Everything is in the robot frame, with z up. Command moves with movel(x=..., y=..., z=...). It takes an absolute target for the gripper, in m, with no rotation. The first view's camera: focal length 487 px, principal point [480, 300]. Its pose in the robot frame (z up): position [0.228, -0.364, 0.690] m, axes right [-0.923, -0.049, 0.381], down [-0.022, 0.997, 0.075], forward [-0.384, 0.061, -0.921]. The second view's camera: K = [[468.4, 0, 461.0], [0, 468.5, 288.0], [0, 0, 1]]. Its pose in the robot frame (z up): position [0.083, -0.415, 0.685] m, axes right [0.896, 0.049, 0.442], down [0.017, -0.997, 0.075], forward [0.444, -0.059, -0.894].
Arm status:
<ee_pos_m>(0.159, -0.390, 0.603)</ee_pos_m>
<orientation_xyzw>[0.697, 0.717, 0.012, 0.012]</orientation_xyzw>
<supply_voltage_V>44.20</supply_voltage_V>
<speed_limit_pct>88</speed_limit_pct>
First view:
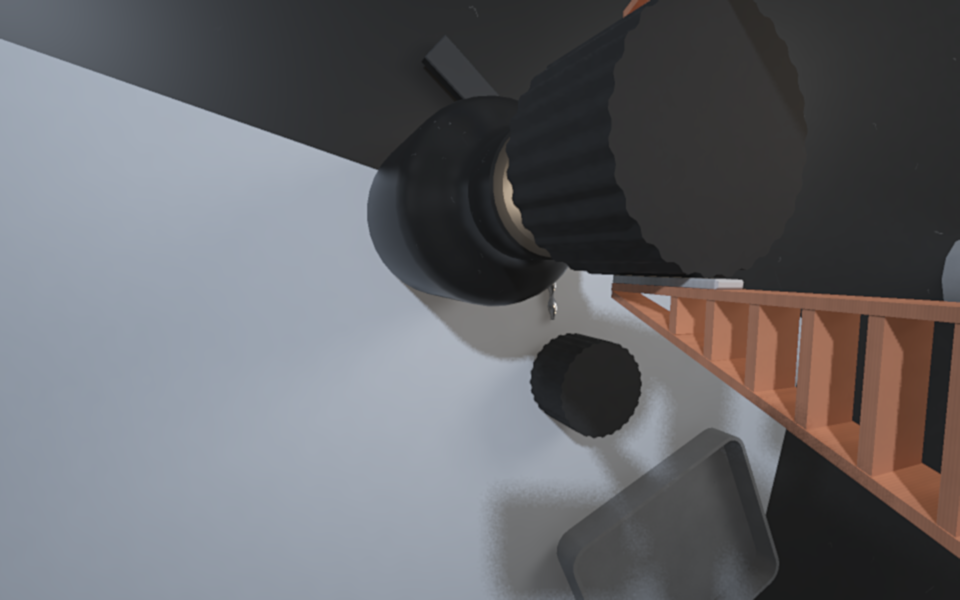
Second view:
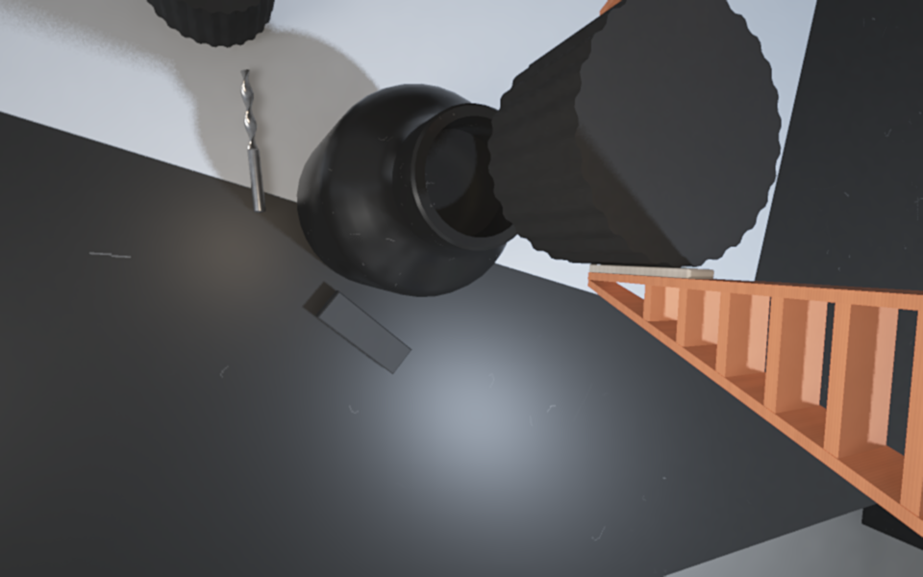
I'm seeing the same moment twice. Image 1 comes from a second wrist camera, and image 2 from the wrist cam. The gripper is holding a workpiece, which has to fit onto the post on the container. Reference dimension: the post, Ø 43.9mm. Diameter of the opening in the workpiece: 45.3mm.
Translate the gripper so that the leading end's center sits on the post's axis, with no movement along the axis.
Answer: movel(x=0.150, y=-0.391, z=0.603)
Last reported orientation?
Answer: [0.697, 0.717, 0.012, 0.012]
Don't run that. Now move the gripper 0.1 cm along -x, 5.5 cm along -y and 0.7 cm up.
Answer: movel(x=0.158, y=-0.445, z=0.610)
